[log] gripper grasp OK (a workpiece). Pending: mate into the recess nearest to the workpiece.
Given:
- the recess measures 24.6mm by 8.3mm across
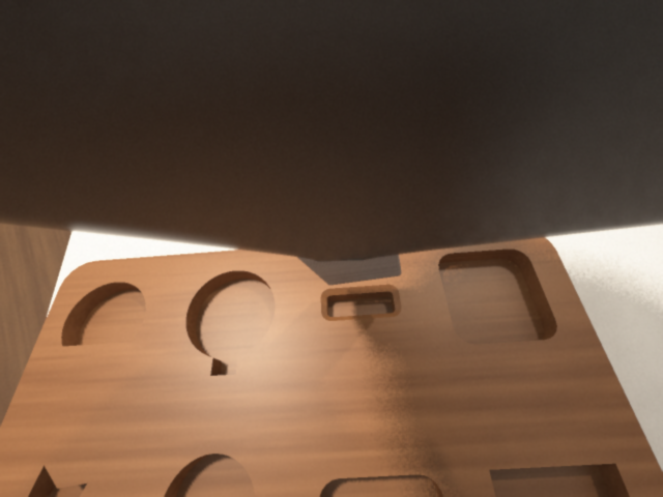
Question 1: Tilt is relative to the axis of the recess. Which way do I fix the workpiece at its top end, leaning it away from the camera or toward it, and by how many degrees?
Away from the camera, 10°

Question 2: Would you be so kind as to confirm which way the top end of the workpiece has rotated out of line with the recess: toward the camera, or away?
Toward

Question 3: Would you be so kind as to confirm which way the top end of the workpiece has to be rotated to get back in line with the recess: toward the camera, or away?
Away

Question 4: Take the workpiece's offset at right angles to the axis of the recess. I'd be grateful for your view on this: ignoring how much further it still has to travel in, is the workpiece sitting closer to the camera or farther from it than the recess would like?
farther

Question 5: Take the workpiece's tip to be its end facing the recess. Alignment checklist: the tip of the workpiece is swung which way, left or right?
right

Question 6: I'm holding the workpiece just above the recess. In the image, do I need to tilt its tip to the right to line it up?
No

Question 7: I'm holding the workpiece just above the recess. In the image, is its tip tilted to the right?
Yes
